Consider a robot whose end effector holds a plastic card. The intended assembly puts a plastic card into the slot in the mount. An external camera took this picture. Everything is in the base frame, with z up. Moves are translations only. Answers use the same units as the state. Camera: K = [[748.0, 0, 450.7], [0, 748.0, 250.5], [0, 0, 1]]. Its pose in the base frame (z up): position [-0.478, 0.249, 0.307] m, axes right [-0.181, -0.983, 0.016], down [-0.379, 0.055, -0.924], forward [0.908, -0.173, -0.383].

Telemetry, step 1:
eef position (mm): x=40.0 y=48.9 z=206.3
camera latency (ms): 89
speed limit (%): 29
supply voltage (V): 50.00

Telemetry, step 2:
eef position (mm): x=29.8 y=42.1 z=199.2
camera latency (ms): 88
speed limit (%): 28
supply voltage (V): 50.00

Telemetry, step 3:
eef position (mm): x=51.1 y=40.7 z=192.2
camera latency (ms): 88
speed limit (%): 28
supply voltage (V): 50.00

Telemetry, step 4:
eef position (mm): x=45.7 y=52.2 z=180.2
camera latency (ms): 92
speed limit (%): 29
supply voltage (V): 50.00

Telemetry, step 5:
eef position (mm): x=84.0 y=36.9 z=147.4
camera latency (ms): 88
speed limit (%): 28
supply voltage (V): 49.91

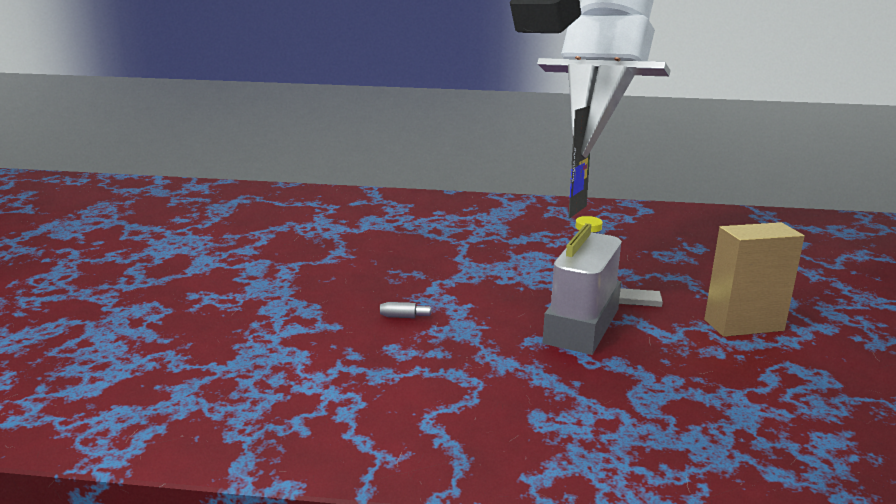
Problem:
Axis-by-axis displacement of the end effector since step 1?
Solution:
x=44.0 y=-12.0 z=-58.9
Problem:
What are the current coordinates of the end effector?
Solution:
x=84.0 y=36.9 z=147.4
